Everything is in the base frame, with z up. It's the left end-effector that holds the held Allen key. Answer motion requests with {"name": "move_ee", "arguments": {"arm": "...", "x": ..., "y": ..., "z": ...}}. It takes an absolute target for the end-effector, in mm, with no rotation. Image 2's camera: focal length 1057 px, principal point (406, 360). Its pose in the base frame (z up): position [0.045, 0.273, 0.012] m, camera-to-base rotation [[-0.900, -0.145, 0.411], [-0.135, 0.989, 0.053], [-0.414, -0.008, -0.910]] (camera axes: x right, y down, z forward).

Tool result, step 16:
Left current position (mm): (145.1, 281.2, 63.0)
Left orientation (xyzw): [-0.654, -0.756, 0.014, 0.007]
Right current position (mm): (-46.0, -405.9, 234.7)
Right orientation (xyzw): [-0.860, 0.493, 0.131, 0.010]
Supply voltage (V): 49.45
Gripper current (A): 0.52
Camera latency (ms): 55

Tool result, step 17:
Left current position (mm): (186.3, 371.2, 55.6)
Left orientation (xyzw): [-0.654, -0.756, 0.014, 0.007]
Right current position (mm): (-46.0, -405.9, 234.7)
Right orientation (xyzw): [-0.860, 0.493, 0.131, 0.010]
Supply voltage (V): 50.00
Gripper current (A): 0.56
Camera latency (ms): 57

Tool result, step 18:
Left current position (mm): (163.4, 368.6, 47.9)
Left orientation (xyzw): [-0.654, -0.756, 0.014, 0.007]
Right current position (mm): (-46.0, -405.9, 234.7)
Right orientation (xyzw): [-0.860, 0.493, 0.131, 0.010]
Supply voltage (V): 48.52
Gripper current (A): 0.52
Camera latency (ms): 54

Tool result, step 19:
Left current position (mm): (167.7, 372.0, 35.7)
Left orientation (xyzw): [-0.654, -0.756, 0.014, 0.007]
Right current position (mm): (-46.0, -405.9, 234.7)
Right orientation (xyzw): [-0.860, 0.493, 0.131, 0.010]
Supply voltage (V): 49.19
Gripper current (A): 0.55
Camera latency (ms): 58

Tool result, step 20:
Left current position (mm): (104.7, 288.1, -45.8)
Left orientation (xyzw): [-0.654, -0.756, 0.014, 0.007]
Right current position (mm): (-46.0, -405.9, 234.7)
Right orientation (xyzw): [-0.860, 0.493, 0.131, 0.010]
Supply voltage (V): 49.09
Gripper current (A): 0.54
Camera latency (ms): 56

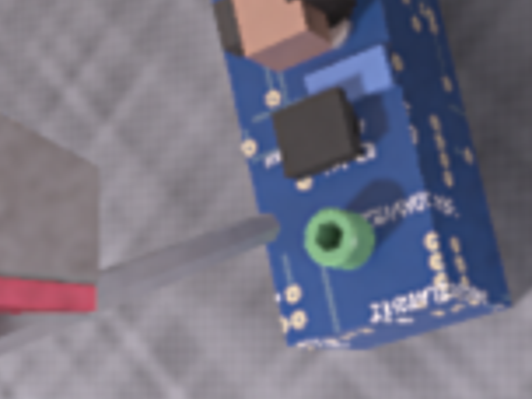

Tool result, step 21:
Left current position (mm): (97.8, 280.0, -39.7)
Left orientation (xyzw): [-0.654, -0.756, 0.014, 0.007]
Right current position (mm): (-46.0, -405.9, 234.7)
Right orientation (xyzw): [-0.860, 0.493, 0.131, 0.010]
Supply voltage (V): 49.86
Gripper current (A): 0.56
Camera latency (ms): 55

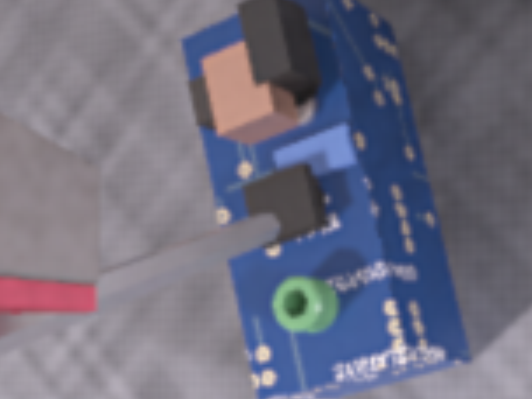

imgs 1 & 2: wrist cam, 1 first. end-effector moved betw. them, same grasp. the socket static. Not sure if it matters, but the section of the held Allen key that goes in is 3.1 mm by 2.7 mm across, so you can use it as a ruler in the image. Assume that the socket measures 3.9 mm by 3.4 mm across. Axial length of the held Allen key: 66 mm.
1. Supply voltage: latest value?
49.86 V
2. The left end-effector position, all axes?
(97.8, 280.0, -39.7)
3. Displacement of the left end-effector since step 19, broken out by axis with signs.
(-69.9, -92.0, -75.4)
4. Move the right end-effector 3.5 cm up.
{"name": "move_ee", "arguments": {"arm": "right", "x": -46.0, "y": -405.9, "z": 269.7}}
